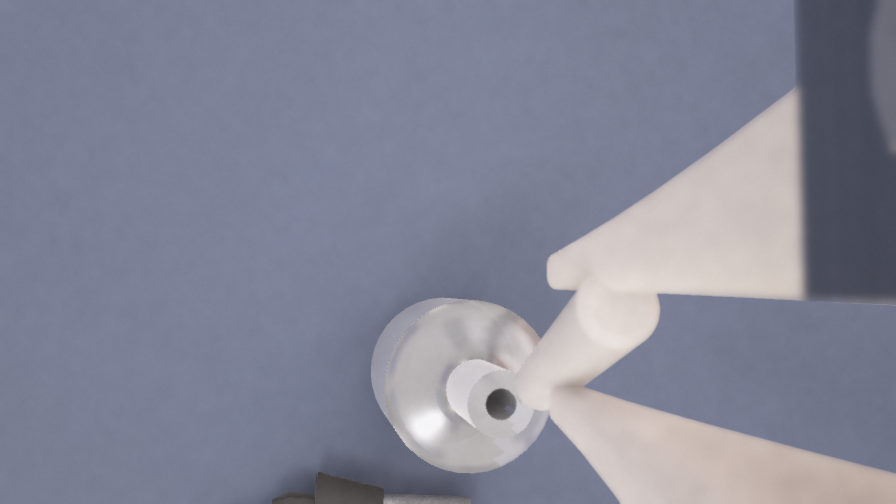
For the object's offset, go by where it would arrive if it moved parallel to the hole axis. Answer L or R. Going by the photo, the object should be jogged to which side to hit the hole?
L
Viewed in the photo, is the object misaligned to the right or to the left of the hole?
Right
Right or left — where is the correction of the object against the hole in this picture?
Left
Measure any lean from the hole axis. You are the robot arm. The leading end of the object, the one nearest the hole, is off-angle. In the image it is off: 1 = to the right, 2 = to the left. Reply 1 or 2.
1
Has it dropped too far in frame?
No
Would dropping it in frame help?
Yes
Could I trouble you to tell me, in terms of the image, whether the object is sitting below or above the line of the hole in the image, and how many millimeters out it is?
Above, 1.4 mm
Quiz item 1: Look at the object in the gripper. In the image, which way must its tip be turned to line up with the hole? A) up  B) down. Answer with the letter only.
A
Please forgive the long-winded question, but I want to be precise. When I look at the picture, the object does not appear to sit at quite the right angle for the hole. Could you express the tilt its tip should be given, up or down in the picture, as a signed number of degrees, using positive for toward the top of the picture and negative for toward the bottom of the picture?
+14°
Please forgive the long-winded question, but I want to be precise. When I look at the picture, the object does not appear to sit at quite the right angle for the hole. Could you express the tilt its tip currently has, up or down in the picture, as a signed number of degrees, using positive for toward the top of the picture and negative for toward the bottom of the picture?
-14°
